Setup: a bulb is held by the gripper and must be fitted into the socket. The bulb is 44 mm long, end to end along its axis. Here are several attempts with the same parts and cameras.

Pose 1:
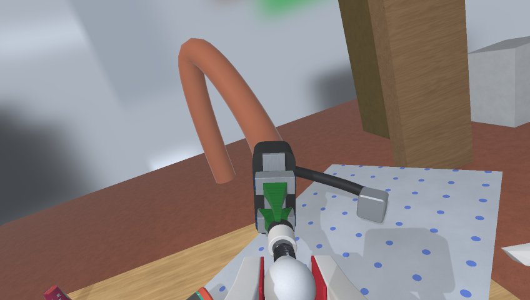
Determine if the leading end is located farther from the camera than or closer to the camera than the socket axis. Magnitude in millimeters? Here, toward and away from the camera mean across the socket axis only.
6 mm closer

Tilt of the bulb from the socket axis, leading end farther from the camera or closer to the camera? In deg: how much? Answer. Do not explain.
3 degrees farther
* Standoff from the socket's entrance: 12 mm

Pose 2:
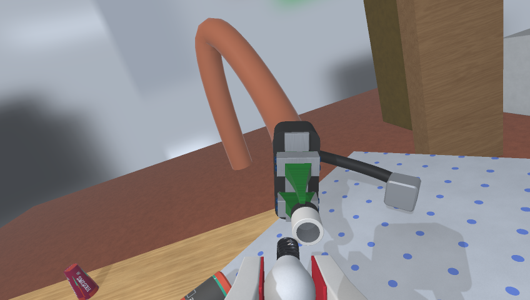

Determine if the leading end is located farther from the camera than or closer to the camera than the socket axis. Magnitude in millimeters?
6 mm farther

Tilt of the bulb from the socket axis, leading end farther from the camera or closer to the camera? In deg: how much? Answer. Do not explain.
12 degrees closer

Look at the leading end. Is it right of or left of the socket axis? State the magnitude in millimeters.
14 mm left
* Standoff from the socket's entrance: 3 mm

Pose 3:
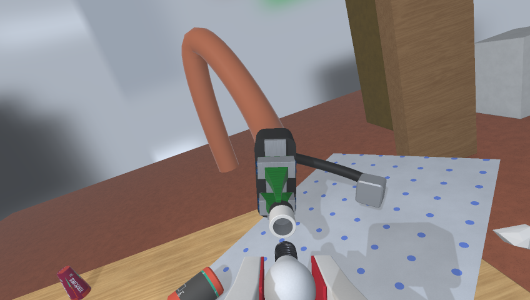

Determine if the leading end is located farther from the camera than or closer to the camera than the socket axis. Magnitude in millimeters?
0 mm

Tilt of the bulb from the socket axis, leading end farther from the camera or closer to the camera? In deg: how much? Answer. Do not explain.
0 degrees

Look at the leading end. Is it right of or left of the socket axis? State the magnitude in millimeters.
0 mm
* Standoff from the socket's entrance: 26 mm

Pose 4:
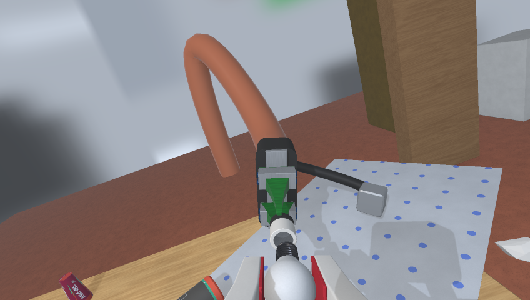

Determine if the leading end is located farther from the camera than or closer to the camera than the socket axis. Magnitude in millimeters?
10 mm closer

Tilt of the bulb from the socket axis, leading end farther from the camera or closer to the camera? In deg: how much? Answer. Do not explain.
1 degree farther

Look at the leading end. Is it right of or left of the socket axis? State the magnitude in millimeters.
2 mm right
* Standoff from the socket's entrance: 24 mm
